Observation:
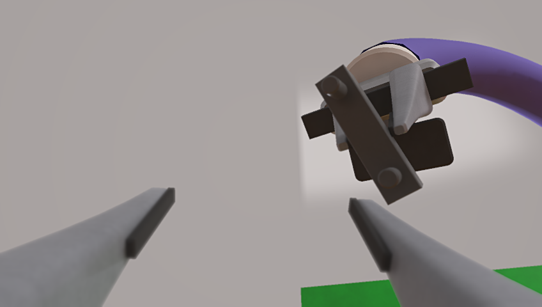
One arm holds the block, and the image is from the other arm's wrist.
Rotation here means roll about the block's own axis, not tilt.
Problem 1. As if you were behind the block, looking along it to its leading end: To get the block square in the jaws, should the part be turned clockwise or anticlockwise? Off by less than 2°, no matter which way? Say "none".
anticlockwise
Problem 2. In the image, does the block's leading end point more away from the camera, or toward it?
toward
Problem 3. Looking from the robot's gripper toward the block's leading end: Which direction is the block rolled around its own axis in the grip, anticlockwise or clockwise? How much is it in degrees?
clockwise, 15°
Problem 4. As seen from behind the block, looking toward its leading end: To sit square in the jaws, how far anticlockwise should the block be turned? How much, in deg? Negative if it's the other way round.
15
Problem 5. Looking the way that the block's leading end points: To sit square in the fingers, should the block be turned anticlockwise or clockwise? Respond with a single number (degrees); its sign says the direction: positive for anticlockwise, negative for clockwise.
15
